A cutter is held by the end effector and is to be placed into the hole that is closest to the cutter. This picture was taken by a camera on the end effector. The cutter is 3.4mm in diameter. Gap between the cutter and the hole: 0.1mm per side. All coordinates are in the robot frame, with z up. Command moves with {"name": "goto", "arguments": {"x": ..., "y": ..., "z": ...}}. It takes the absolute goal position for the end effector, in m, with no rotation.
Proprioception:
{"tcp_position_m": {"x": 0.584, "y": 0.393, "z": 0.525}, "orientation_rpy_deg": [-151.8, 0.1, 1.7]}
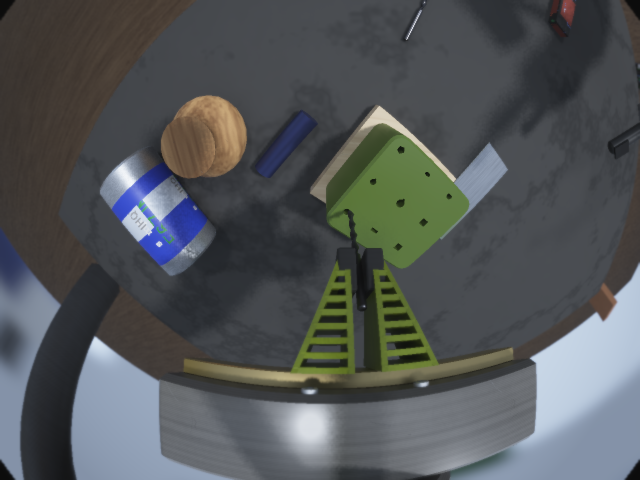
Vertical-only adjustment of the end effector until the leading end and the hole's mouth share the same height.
{"name": "goto", "arguments": {"x": 0.584, "y": 0.393, "z": 0.522}}
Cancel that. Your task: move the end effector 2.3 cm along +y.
{"name": "goto", "arguments": {"x": 0.584, "y": 0.416, "z": 0.525}}
